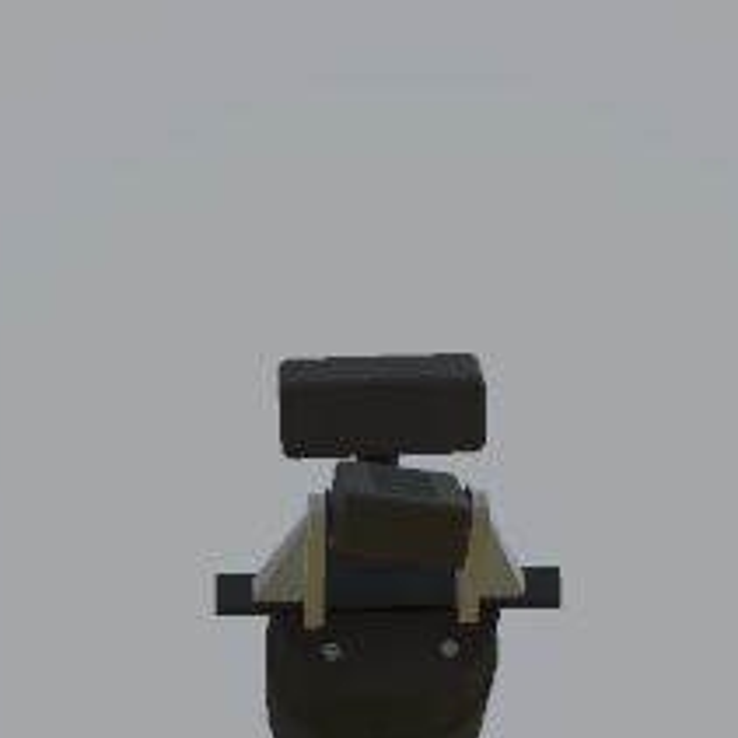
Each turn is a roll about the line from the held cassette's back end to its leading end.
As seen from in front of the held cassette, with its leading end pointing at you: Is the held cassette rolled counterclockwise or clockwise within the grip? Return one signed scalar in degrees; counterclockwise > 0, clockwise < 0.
-9
